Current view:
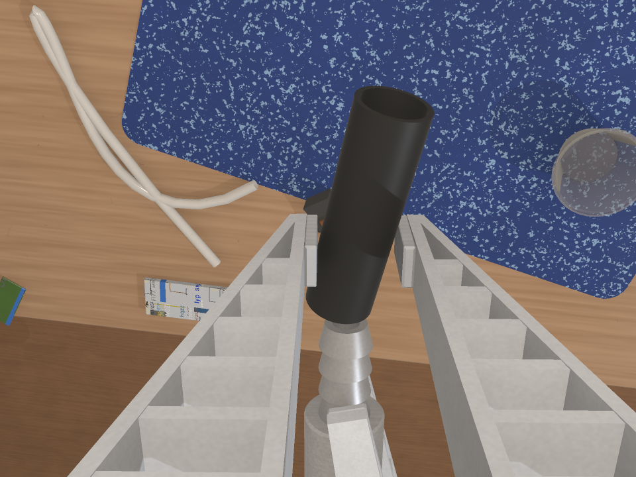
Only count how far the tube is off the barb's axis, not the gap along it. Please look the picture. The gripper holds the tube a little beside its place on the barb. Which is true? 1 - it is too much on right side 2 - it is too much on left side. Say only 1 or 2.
2
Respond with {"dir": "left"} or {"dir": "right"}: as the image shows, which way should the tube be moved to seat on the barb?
{"dir": "right"}
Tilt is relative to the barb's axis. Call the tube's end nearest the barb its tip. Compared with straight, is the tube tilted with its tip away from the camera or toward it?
It's tilted with its tip away from the camera.
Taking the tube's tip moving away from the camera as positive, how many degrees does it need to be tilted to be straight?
-11°
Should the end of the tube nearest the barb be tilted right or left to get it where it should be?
right
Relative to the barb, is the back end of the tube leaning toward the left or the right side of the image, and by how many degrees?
Toward the right side, 12 degrees
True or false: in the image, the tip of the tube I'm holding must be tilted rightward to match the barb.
True
